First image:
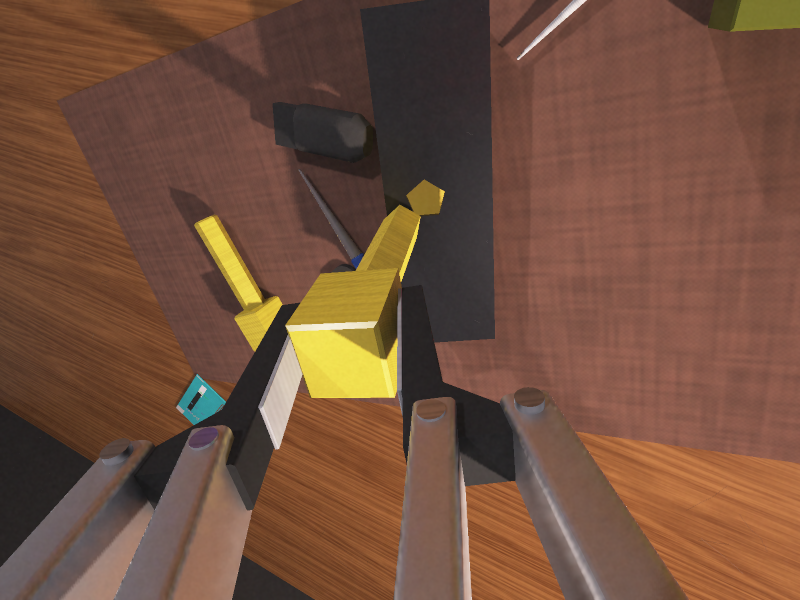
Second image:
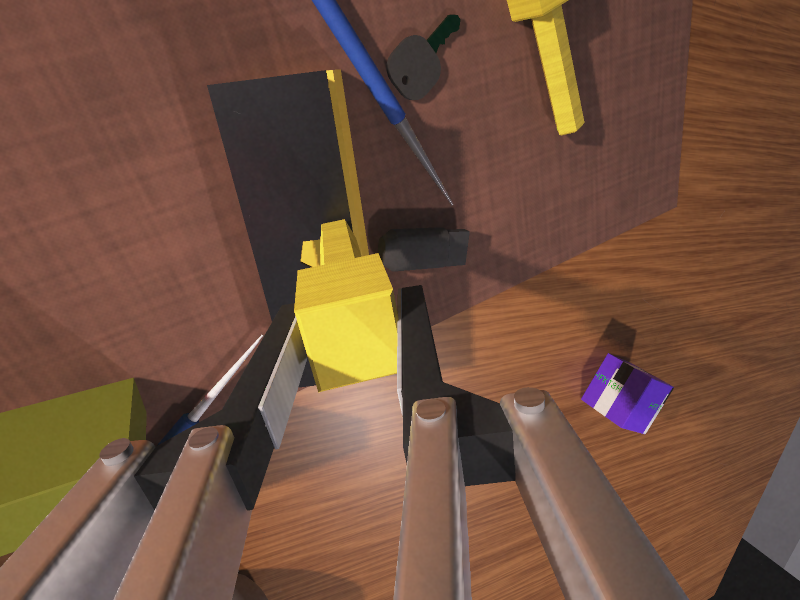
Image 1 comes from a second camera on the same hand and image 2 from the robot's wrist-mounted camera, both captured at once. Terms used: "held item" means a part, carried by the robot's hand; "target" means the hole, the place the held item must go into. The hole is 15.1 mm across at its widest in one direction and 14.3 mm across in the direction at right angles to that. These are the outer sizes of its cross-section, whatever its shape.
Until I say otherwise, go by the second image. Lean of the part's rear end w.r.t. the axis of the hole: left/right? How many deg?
Right, 6 degrees
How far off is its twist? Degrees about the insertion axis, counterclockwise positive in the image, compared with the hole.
+3
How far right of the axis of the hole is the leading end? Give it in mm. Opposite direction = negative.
5.5
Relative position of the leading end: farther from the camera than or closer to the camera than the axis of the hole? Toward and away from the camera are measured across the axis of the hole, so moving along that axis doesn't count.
Closer
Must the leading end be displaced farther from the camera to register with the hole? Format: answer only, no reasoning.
Yes
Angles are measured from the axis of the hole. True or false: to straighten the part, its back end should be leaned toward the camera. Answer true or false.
false
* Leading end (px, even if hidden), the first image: (403, 222)
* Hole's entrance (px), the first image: (425, 199)
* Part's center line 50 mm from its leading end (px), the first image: (376, 284)
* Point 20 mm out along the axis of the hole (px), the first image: (425, 216)
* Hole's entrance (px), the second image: (317, 255)
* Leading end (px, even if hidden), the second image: (336, 236)
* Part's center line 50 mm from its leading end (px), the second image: (344, 281)
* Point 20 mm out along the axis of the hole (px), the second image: (311, 274)
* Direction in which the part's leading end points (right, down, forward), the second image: [-0.17, -0.40, 0.90]
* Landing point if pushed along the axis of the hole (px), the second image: (337, 234)
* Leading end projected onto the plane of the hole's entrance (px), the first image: (403, 220)
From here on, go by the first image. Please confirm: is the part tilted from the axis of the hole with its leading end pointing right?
Yes
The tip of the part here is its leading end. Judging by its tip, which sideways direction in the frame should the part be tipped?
Left
